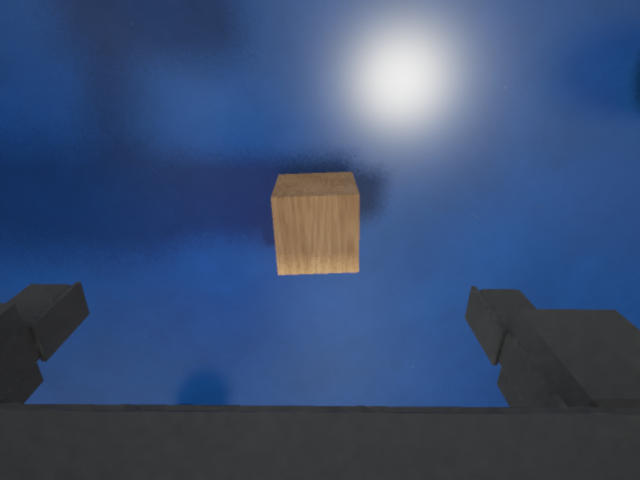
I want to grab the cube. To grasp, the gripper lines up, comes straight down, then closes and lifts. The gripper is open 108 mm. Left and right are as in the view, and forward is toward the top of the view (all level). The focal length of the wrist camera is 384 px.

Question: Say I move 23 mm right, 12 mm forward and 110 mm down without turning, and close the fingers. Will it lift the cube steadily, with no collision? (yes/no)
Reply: no

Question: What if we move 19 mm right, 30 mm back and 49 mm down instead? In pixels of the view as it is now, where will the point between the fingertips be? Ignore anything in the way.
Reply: [335, 295]

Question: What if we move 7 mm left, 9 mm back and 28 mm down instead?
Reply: [266, 277]

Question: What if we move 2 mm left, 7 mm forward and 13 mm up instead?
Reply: [261, 306]

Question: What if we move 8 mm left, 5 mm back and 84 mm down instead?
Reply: [278, 212]
